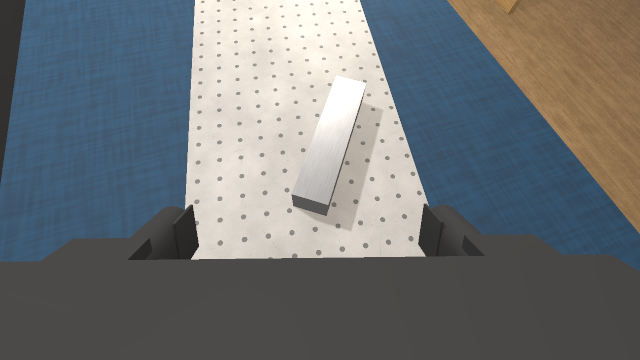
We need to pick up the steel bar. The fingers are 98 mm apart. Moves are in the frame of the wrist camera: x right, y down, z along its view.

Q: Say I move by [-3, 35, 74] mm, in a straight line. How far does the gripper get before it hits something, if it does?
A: All the way

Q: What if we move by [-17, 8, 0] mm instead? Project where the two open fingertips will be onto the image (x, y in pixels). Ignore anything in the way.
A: [157, 244] and [383, 241]

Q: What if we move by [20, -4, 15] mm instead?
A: [251, 213] and [450, 212]

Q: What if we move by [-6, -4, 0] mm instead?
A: [181, 215] and [406, 214]

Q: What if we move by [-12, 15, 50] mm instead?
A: [212, 236] and [372, 235]
